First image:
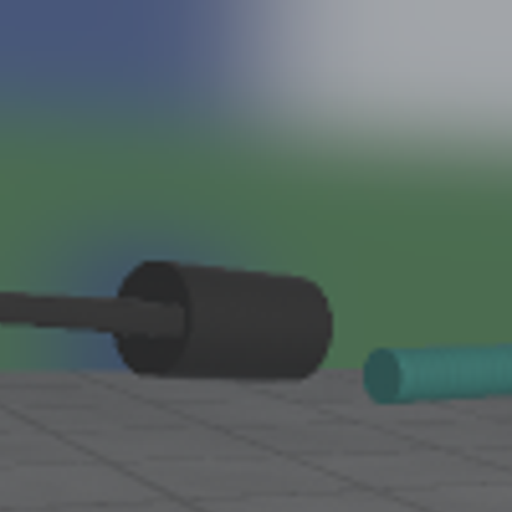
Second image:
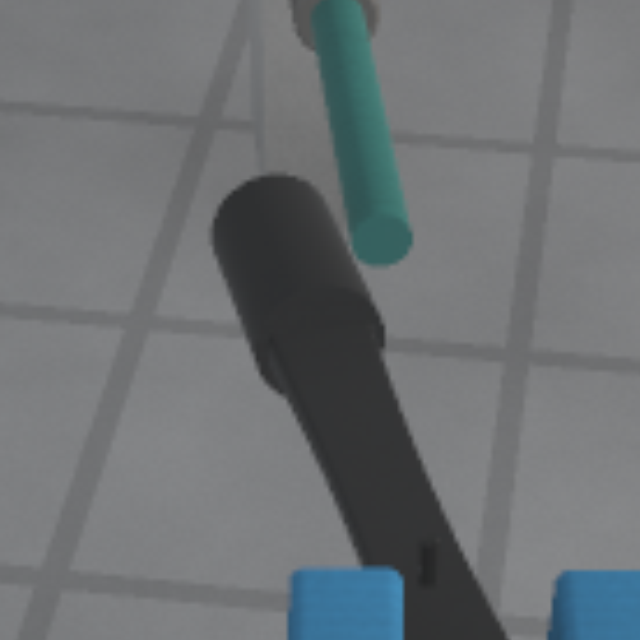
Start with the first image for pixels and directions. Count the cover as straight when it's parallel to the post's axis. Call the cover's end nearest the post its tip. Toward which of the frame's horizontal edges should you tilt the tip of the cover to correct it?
Toward the top edge

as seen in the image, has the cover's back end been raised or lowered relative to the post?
it's been raised.

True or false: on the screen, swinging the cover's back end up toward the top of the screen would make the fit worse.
True

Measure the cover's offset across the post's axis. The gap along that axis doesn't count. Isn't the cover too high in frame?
Yes

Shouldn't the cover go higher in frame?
No

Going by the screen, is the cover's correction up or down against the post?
The correction is down on the screen.

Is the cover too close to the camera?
No.

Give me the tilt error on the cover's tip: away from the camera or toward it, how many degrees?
Away from the camera, 8.1°

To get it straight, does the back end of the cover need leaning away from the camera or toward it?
Away from the camera
